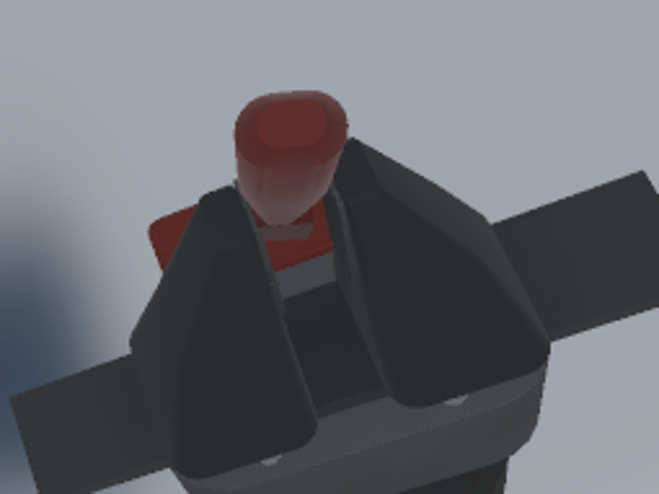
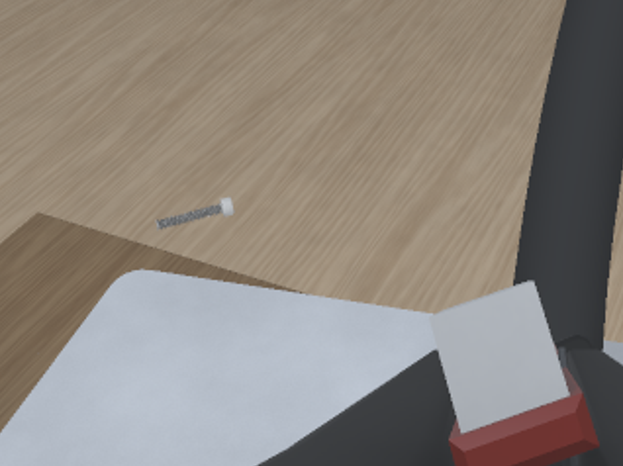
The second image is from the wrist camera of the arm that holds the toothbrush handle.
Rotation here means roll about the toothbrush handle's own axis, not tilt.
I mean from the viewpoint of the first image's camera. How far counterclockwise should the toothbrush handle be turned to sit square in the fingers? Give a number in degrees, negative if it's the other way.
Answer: 18
